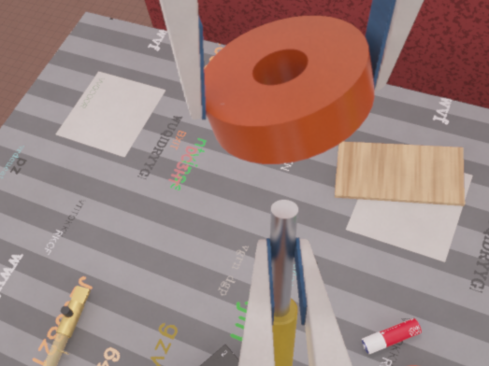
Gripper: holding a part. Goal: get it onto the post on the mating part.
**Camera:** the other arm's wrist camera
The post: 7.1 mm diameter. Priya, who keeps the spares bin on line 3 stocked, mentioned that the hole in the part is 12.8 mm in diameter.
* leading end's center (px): x=291, y=106
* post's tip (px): x=284, y=209
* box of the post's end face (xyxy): [271, 199, 298, 218]
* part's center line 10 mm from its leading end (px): x=281, y=72
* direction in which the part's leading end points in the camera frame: [0.30, 0.62, 0.72]
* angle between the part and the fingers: 17.4°
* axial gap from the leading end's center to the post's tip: 0.0272 m
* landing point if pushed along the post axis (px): x=285, y=192
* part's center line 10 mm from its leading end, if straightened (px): x=293, y=68
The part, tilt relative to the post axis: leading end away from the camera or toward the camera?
away
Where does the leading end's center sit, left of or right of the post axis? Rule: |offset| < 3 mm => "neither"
neither
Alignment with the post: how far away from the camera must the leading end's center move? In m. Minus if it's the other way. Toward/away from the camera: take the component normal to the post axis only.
-0.0067
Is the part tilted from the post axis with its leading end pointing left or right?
right
